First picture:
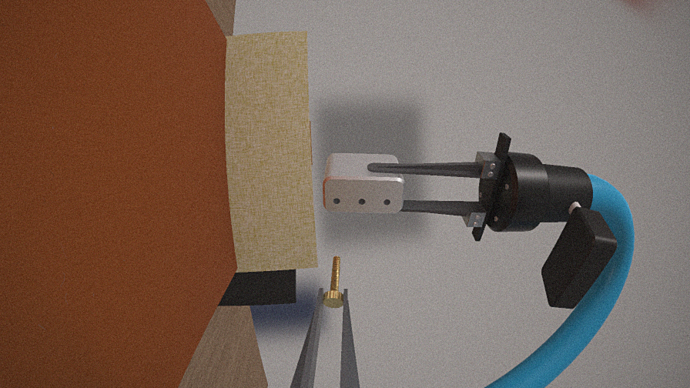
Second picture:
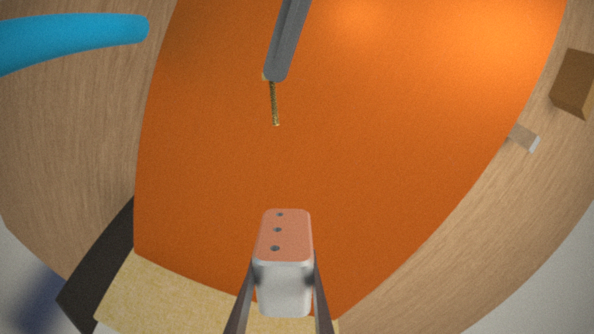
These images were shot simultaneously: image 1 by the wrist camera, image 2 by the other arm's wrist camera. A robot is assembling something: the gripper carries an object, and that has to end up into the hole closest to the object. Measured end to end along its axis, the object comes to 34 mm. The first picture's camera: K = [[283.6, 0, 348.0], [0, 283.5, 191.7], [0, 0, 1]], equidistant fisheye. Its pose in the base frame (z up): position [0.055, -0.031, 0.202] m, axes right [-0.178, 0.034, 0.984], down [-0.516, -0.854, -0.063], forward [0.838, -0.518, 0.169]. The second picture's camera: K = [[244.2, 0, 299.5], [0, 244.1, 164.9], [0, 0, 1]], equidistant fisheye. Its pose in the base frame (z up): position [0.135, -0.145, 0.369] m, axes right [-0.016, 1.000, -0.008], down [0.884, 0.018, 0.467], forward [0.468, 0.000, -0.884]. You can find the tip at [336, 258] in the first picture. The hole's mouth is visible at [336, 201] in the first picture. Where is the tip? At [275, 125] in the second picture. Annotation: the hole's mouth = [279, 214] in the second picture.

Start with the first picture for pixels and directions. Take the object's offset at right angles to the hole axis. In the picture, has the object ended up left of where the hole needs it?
No
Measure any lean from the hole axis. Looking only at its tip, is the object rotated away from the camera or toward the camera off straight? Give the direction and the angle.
Toward the camera, 6°
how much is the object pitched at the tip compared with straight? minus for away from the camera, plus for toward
+6°
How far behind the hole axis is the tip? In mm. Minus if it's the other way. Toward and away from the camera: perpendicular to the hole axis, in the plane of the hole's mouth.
1.3
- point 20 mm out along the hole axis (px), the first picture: [335, 215]
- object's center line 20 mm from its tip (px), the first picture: [334, 283]
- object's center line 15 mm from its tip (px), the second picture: [273, 101]
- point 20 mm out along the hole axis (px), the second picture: [279, 189]
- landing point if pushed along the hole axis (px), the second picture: [277, 216]
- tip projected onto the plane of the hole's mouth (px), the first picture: [340, 202]
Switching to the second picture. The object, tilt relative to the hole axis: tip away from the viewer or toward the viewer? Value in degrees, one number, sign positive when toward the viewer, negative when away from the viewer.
1
